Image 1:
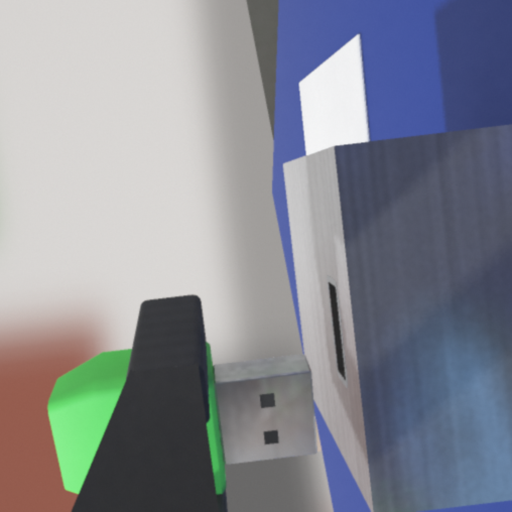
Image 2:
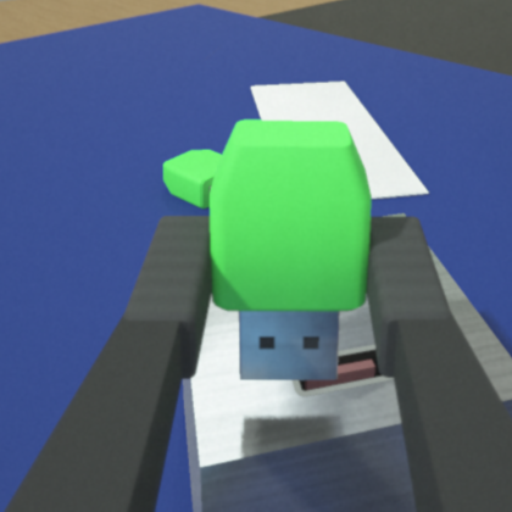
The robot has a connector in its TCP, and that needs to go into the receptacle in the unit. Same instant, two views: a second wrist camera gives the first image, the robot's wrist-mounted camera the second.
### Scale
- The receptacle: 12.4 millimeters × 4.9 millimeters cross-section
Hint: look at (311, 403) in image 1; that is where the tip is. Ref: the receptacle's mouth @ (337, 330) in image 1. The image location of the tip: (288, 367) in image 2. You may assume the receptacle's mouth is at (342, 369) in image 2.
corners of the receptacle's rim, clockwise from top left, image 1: (328, 281), (336, 286), (346, 382), (338, 370)
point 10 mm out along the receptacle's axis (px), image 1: (261, 339)
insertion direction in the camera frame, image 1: [0.99, -0.12, 0.00]
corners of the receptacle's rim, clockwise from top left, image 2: (293, 364), (379, 348), (391, 374), (302, 392)
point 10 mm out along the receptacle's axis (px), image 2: (345, 306)
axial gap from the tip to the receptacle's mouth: 4.8 mm
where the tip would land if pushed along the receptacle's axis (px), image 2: (288, 398)
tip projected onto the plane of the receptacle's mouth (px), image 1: (349, 398)
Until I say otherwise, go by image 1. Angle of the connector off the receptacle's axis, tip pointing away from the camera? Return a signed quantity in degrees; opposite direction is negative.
0
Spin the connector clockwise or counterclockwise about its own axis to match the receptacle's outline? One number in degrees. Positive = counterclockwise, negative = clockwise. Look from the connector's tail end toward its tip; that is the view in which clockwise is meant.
13
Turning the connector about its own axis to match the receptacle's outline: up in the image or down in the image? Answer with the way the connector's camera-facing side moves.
up
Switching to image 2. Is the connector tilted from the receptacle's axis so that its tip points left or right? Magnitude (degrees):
0°
